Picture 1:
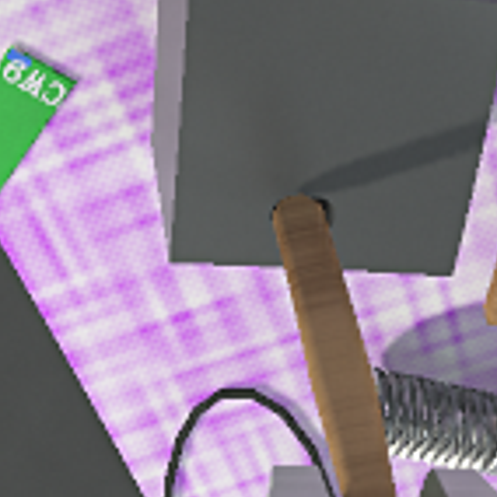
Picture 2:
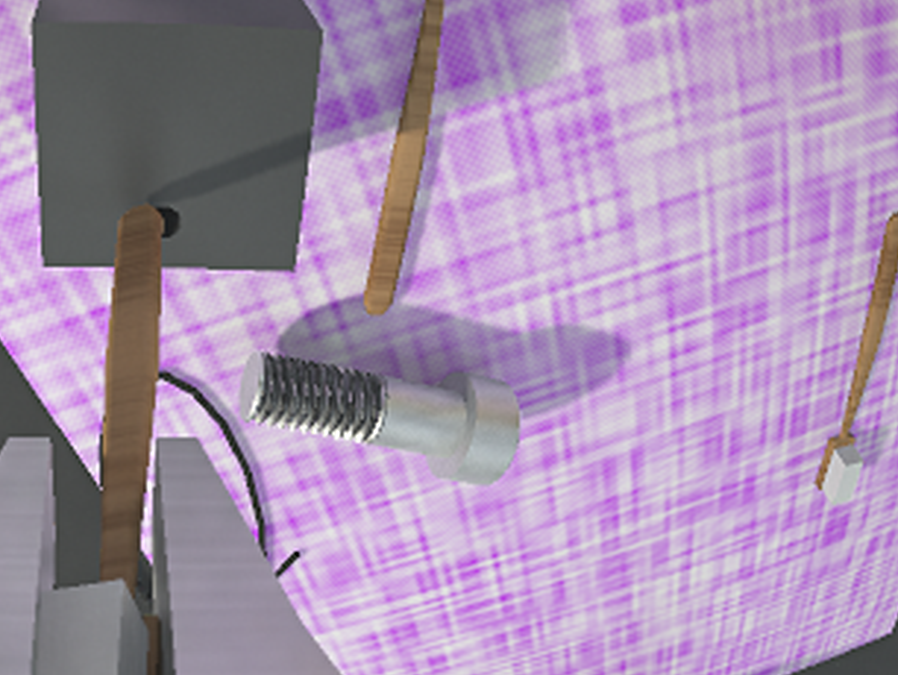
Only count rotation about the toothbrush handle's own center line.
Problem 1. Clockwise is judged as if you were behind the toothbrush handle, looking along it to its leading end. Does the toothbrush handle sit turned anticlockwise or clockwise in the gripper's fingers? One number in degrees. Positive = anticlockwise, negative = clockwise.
18
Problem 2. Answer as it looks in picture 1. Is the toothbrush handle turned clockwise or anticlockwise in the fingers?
anticlockwise
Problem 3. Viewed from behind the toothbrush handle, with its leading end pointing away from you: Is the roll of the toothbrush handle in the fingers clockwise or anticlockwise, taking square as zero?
anticlockwise
